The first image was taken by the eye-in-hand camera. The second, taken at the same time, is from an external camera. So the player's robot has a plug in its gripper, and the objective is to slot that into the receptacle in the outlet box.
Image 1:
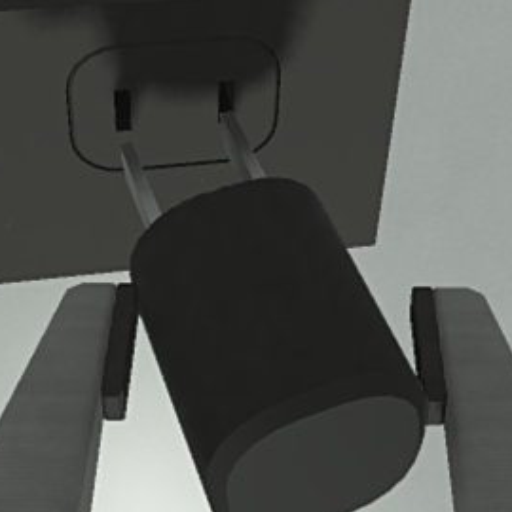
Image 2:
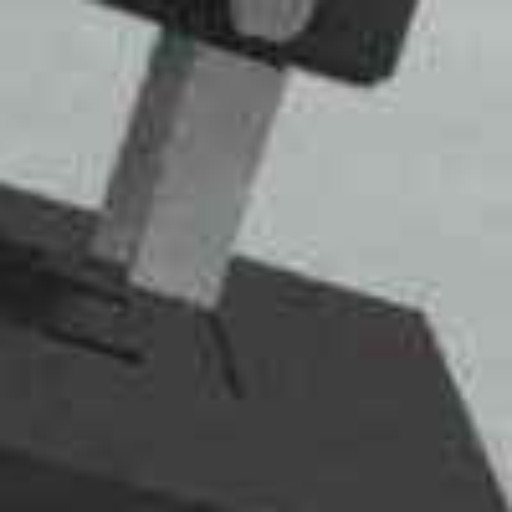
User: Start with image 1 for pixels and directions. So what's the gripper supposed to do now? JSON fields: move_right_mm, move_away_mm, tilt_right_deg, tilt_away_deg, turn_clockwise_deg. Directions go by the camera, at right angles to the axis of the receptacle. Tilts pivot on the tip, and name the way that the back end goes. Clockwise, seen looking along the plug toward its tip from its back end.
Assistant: {"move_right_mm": 0.4, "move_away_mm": -2.8, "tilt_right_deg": -10, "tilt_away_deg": -1, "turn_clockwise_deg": 6}
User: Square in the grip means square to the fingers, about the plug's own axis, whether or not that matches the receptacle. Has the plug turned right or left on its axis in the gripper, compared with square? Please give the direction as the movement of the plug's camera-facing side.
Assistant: left
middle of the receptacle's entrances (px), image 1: [174, 106]
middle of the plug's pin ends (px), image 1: [178, 143]
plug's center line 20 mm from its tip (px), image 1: [232, 263]
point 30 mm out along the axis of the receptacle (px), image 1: [208, 297]
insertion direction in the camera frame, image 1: [-0.16, -0.65, 0.74]
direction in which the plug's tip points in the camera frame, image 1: [-0.34, -0.63, 0.70]
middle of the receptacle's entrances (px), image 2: [91, 317]
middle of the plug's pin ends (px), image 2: [146, 283]
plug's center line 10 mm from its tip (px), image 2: [189, 148]
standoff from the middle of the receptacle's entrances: 3.6 mm
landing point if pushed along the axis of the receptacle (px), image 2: [130, 329]
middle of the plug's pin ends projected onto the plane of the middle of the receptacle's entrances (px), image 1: [174, 123]
